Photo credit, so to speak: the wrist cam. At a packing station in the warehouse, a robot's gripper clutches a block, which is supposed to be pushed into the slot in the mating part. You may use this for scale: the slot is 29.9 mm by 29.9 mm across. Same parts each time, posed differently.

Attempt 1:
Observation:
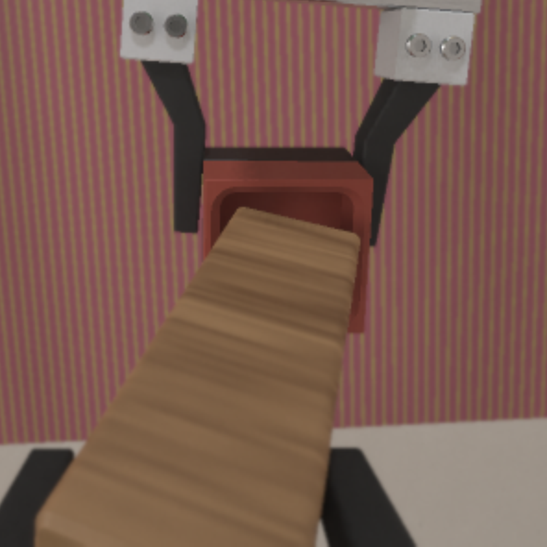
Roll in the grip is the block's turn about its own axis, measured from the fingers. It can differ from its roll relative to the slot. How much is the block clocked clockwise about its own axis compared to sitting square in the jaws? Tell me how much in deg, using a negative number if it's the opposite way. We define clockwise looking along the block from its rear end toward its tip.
6
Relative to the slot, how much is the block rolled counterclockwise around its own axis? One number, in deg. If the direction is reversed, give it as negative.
-6
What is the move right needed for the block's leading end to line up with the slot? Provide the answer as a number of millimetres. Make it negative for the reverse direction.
0.4
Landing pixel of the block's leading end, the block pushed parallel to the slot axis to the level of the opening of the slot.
(284,259)
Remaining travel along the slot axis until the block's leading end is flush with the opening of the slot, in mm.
6.7 mm

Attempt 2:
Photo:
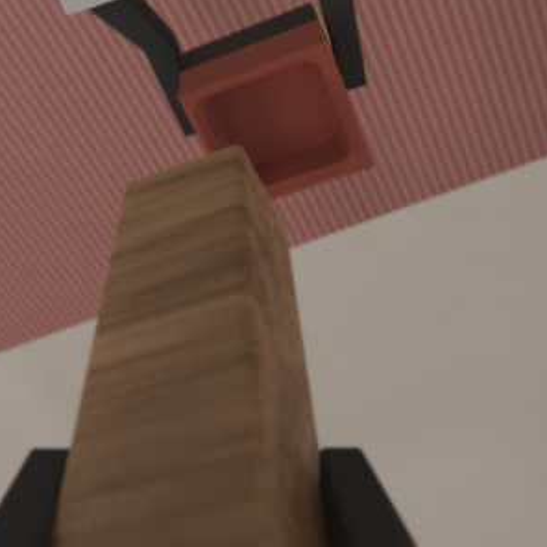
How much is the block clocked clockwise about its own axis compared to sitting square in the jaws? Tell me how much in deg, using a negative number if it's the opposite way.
-25
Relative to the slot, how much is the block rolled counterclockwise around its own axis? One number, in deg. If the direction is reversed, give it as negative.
1
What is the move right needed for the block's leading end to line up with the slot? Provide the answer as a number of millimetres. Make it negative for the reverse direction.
17.1
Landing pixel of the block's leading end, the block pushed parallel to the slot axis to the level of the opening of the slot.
(208,142)
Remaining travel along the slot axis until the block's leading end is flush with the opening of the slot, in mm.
25.8 mm

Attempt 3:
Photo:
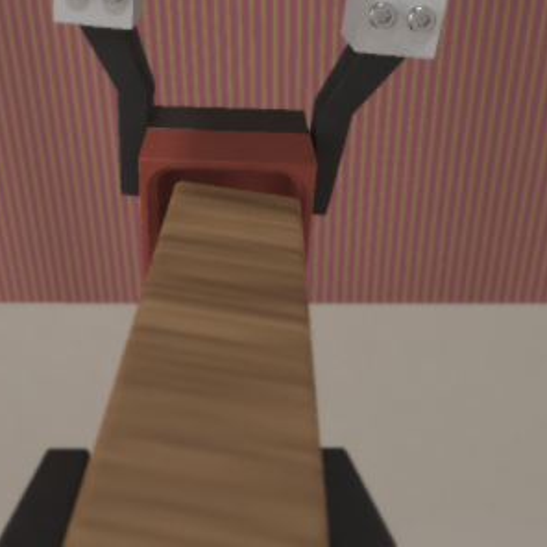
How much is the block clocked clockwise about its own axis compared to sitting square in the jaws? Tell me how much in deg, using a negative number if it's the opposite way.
6
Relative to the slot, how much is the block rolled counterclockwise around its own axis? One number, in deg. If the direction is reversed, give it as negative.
-5
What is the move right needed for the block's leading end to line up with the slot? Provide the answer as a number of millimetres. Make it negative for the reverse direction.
-1.2
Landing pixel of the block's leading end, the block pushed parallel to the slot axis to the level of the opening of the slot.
(230,229)
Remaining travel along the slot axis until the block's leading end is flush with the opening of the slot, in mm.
3.9 mm

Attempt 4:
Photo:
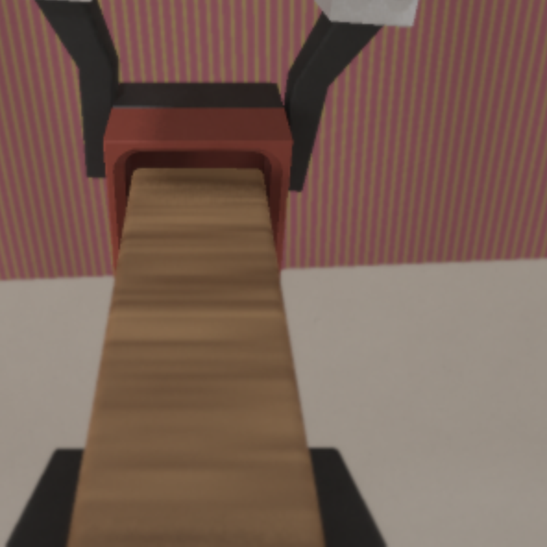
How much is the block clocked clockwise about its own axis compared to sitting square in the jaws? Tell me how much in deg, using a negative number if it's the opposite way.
0
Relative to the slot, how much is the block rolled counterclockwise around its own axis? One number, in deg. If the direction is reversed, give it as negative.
0
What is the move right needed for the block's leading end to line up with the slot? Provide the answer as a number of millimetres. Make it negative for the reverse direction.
0.0
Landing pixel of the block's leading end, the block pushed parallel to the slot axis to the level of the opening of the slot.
(197,217)
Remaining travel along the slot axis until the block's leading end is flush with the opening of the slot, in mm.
0.1 mm

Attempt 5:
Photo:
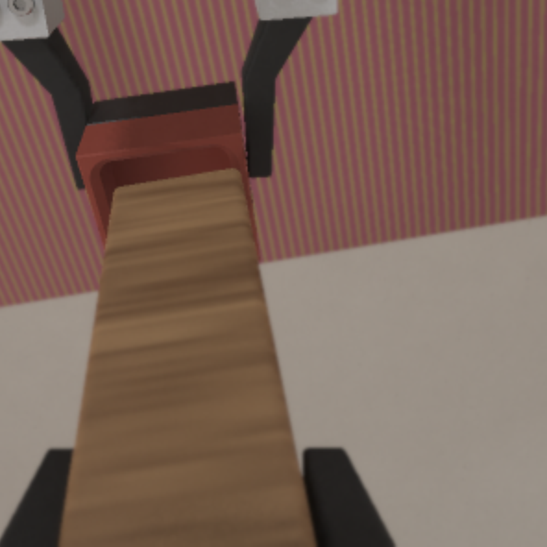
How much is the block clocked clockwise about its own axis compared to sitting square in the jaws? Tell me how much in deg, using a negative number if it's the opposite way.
-9
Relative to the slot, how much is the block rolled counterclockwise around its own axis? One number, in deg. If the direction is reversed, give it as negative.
0
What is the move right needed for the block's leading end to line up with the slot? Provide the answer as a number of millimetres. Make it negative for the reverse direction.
-3.2
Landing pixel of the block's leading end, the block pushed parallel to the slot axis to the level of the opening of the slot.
(187,192)
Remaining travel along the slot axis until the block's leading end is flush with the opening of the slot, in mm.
12.3 mm

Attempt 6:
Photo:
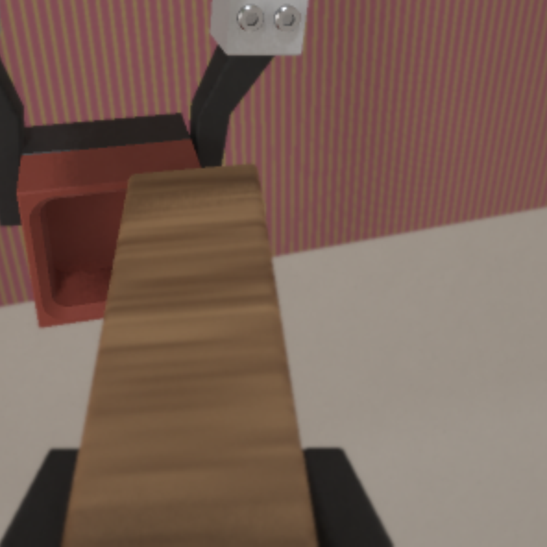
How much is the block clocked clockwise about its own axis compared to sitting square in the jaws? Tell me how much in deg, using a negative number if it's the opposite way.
-6
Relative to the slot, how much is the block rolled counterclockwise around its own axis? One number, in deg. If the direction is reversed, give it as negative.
6
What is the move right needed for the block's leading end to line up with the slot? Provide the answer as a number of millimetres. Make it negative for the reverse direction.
-18.3
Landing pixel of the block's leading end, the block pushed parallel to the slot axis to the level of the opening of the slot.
(196,210)
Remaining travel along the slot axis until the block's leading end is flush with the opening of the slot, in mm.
2.7 mm

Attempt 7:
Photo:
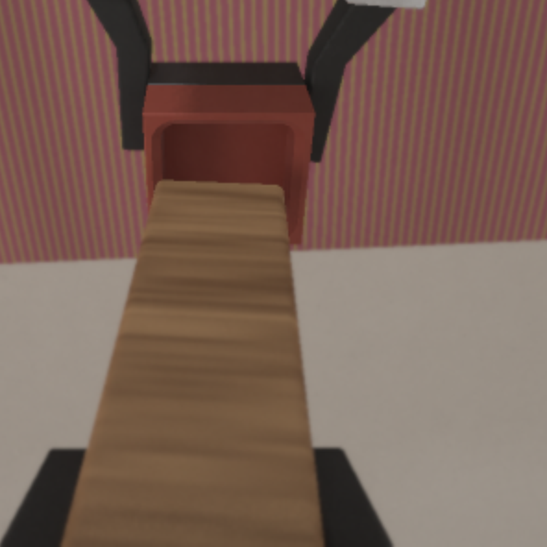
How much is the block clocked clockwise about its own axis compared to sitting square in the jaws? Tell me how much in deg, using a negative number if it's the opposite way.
0
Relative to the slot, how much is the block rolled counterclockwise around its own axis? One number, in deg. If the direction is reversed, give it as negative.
0
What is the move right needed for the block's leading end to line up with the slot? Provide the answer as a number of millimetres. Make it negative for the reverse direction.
2.5
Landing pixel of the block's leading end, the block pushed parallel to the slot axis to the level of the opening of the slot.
(216,195)
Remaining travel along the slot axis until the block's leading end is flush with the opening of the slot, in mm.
13.2 mm
